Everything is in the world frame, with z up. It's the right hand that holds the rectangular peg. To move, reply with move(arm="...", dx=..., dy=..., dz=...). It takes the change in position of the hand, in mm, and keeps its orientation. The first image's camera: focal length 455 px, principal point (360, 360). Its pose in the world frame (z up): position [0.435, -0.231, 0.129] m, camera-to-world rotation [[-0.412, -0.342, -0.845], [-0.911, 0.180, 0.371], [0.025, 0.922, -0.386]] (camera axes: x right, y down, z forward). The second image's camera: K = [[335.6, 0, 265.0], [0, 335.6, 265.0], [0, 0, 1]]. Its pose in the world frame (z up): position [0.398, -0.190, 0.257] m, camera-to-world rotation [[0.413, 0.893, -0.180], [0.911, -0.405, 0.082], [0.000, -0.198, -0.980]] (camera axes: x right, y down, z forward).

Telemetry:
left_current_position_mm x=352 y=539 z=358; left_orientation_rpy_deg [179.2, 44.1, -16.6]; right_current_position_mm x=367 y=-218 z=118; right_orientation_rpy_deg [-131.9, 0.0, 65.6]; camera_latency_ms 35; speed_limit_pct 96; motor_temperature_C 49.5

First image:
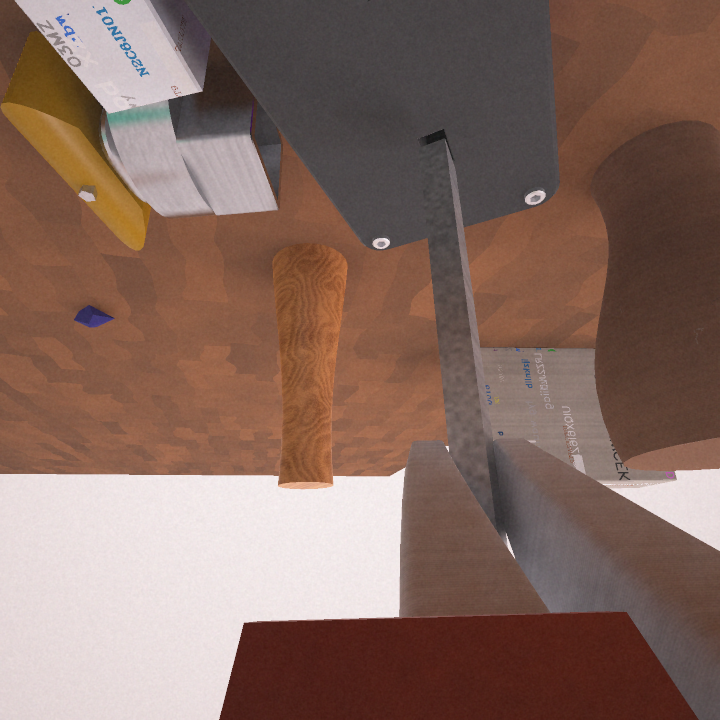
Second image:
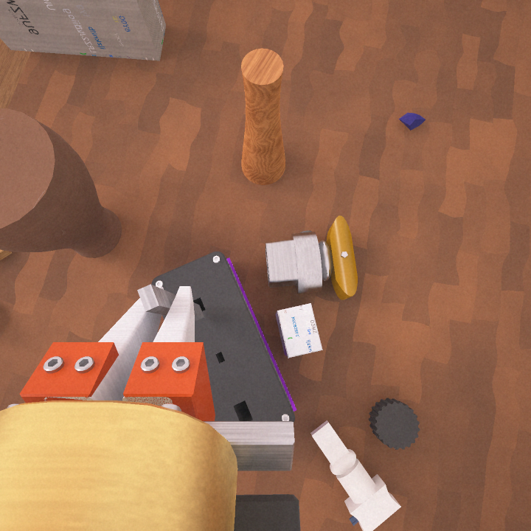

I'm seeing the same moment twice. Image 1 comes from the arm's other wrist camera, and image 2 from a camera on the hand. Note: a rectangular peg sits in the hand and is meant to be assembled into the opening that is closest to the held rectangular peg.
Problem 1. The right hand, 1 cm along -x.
move(arm="right", dx=-10, dy=0, dz=0)
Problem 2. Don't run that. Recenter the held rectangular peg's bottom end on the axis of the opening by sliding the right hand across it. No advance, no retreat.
move(arm="right", dx=-5, dy=1, dz=0)
